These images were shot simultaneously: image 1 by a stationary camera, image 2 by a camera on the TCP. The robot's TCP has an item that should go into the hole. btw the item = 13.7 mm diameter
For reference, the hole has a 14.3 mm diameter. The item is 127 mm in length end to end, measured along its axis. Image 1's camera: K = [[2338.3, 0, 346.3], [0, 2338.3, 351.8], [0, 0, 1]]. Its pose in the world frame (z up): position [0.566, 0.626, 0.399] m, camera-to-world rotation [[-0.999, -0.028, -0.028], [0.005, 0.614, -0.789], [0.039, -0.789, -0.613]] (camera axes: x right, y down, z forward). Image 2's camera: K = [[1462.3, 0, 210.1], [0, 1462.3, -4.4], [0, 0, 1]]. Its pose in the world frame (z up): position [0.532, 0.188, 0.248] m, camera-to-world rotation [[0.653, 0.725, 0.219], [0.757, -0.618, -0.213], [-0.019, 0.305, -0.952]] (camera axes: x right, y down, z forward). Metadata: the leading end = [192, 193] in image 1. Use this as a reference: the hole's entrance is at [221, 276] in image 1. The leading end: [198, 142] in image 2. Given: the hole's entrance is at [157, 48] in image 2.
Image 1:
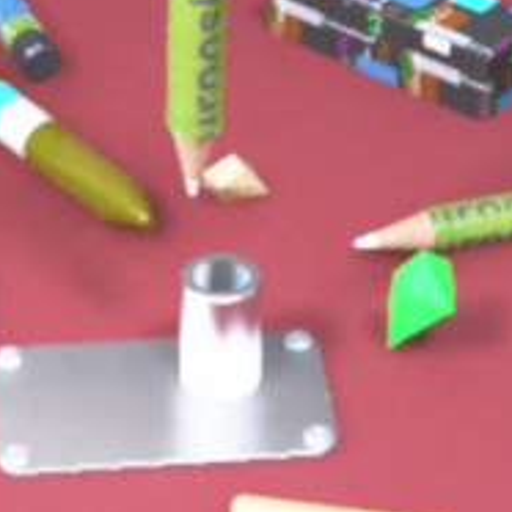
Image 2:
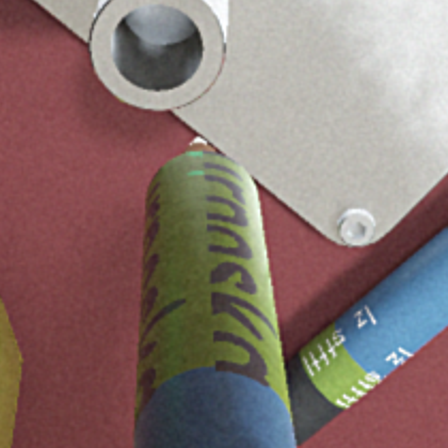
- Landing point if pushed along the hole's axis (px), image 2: [203, 70]
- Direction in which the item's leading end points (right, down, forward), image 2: [-0.02, -0.24, 0.97]
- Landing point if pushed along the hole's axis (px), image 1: [192, 282]
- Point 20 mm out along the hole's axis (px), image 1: [221, 213]
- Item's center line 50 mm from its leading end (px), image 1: [197, 30]
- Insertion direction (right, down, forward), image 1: [-0.04, 0.79, 0.61]
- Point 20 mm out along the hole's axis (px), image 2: [149, 96]
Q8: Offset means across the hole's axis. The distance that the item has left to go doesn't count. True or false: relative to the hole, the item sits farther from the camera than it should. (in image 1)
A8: False
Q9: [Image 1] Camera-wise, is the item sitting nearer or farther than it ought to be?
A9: nearer
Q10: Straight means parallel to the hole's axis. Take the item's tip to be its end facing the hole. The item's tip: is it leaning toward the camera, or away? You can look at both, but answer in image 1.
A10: away
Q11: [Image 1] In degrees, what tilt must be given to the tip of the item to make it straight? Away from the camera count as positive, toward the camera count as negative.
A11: -5°
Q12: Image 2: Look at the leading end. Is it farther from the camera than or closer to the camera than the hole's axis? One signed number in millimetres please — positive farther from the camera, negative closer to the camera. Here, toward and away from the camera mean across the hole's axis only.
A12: 2.7
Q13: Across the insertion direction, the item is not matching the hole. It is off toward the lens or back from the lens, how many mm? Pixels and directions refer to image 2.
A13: Back from the lens, 2.7 mm.
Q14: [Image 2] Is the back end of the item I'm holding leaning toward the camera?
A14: Yes.
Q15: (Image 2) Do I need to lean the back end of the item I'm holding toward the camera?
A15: No.
